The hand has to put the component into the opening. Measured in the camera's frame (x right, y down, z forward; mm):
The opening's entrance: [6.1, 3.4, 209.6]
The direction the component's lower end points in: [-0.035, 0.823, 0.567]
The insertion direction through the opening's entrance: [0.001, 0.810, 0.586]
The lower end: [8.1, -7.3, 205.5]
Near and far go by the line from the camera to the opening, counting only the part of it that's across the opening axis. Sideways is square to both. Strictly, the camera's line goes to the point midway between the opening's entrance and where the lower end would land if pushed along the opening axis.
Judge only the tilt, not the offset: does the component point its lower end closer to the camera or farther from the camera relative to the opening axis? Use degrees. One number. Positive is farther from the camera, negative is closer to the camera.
-1
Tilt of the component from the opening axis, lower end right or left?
left
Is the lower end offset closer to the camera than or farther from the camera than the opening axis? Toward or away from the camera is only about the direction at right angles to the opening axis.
farther
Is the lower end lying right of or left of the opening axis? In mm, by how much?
2 mm right
